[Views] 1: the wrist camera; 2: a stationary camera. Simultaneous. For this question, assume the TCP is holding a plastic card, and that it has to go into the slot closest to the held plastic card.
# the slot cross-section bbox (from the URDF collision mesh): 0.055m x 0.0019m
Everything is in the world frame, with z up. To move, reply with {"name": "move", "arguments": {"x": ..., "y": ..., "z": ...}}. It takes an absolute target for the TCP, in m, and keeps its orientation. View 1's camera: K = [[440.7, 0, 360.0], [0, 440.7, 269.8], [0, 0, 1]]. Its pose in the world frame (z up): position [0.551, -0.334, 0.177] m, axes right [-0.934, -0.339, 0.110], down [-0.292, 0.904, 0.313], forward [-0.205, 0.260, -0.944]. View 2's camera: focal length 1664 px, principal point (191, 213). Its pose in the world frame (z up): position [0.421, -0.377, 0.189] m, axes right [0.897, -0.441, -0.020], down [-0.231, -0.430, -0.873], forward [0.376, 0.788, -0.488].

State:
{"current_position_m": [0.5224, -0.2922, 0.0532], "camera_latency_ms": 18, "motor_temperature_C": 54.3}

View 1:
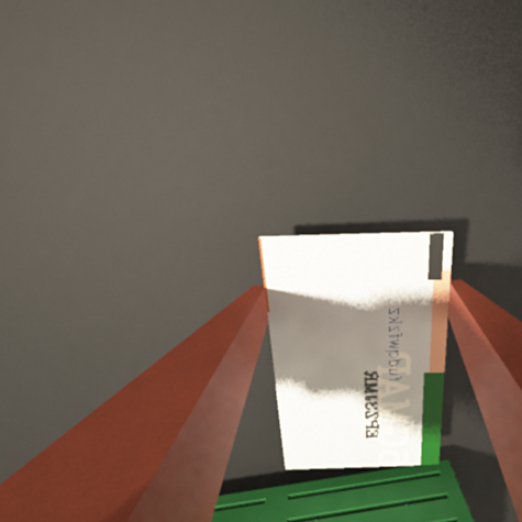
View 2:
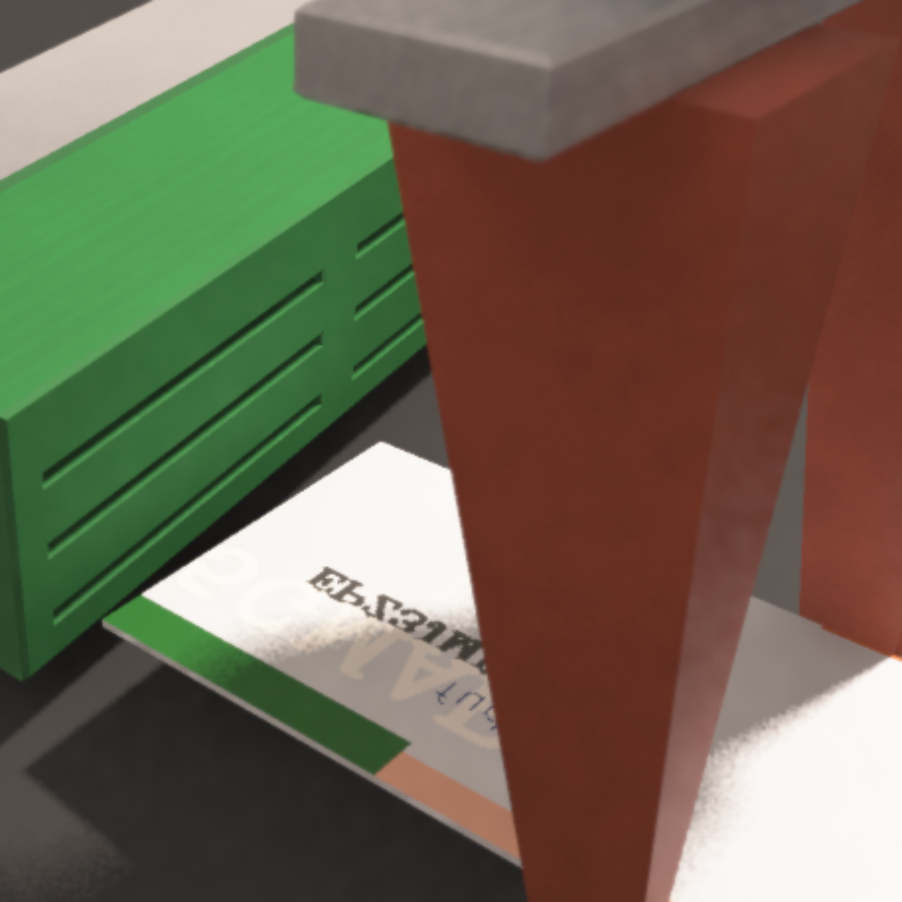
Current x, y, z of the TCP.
[0.5224, -0.2922, 0.0532]
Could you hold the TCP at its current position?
{"name": "move", "arguments": {"x": 0.5224, "y": -0.2922, "z": 0.0532}}
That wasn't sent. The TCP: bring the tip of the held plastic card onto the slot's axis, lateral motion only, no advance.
{"name": "move", "arguments": {"x": 0.5222, "y": -0.2923, "z": 0.0534}}
